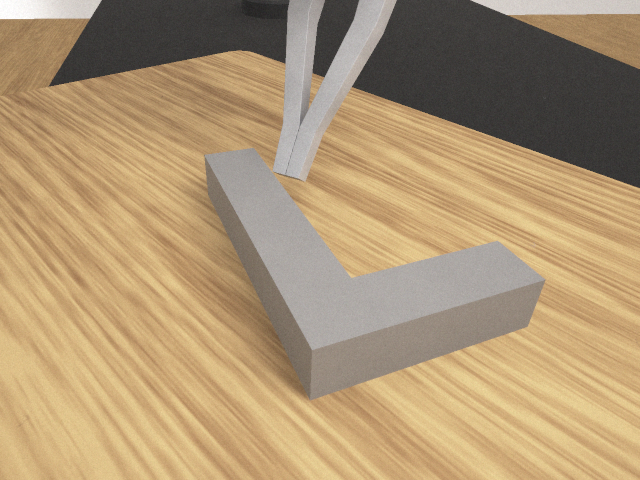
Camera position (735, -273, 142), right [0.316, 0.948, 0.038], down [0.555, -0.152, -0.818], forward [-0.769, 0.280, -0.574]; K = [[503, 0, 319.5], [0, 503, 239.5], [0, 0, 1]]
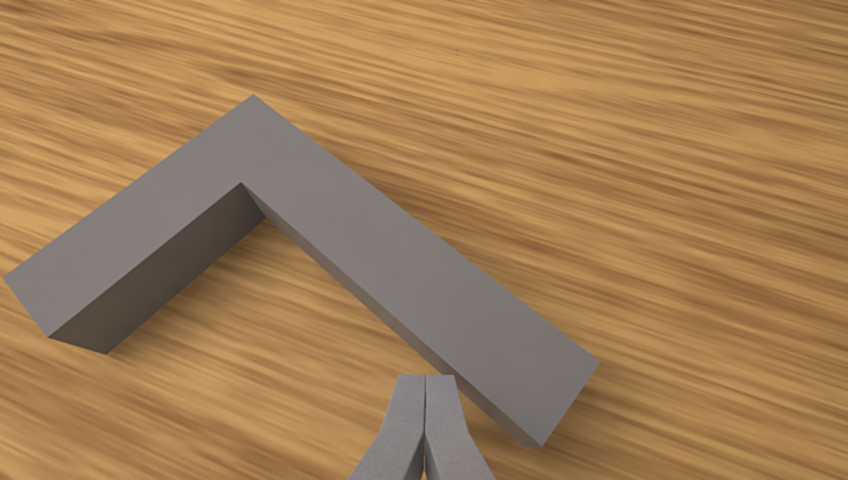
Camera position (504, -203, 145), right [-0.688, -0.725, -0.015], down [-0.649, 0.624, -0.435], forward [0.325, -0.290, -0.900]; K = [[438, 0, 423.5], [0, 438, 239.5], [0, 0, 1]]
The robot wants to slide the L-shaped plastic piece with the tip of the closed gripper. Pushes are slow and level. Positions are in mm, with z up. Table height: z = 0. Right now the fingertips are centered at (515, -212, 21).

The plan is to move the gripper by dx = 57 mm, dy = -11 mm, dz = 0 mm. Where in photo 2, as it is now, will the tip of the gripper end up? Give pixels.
(328, 231)

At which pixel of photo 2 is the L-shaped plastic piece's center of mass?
(302, 249)

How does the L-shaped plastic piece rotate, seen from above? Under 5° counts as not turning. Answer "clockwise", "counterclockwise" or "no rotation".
counterclockwise

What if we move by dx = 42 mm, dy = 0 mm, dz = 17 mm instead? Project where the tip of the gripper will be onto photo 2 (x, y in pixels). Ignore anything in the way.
(316, 262)
